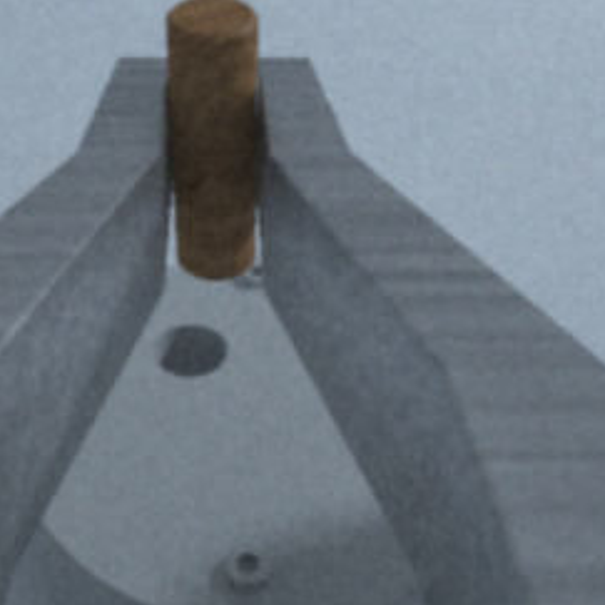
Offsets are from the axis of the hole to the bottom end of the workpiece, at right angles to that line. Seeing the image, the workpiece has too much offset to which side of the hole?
The right
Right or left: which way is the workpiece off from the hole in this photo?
It's off to the right.
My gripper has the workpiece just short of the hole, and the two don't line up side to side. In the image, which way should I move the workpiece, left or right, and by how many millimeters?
Left, 3.9 mm
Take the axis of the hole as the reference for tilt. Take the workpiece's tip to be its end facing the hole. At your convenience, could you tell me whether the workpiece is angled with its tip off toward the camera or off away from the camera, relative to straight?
Away
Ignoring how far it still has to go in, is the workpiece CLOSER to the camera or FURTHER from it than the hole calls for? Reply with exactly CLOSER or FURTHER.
CLOSER
